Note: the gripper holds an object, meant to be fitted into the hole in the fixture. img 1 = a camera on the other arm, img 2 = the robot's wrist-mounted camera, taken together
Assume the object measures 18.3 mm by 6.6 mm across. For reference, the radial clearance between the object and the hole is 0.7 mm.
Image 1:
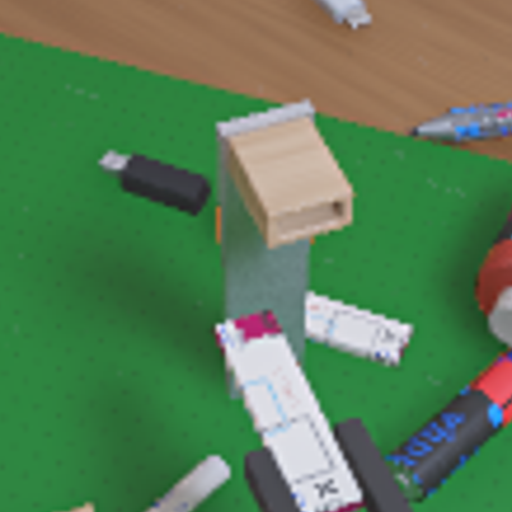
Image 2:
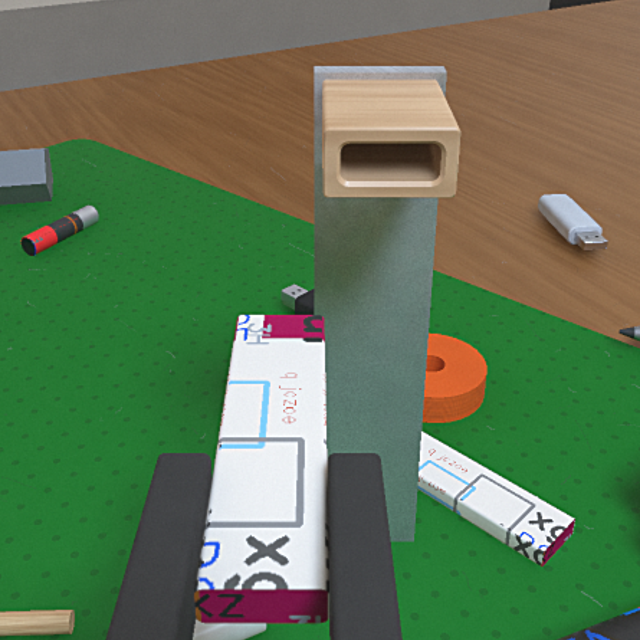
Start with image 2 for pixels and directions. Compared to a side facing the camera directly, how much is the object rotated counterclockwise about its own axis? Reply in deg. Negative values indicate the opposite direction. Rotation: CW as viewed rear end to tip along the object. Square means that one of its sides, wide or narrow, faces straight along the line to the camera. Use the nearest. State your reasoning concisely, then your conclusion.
Across its tip, its midline runs from [237, 328] to [324, 328]
Square to the camera, that would run from [237, 325] to [324, 331]
So it's rolled about 4° counterclockwise
Answer: 4
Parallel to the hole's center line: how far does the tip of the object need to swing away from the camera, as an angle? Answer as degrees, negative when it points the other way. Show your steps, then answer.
If it were straight, the object would be seen about 33° from end-on
It's seen about 33° from end-on
Its rear end leans 33 - 33 = 0°
Answer: 0
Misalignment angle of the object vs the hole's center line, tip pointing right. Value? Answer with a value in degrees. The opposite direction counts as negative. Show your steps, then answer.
Tip at [280, 328]
50 mm back along its center line: [269, 500]
If it were straight, that would be at [269, 500]
The difference has a component of 0.0 px right
At about 6.34 px/mm, that's 0.0 / 6.34 = 0.0 mm
Its rear end leans asin(0.0 / 50) = 0° that way
Answer: 0
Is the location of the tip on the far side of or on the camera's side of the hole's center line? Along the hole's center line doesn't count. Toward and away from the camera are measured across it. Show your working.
Image 2: tip at [280, 328], hole at [390, 164]
Image 1: tip at [243, 324], hole at [310, 220]
Let g be the gap along the axis, d the offset away from image 2's camera, and s the offset to the right in image 2
s ≈ -23.7 mm
In image 2 it looks 28.6 mm out along the axis: 0.38 g + 0.91 d + 0.18 s = 28.6
In image 1 it looks 17.7 mm out along the axis: 0.8 g + 0.58 d + 0.18 s = 17.7
Solving: g = 1.8 mm, d = 35.4 mm
Answer: Far side
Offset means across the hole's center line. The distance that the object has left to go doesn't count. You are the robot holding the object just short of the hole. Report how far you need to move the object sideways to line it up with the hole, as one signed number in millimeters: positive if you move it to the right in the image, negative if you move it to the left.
+23.7 mm
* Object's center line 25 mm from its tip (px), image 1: [273, 388]
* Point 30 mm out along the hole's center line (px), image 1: [353, 297]
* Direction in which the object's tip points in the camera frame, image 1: [-0.36, -0.63, 0.68]
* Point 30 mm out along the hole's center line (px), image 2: [405, 232]
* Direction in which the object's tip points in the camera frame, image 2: [0.00, -0.44, 0.90]
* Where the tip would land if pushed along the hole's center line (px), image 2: [281, 322]
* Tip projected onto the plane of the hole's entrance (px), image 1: [240, 318]
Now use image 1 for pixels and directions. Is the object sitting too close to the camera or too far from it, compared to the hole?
Too far
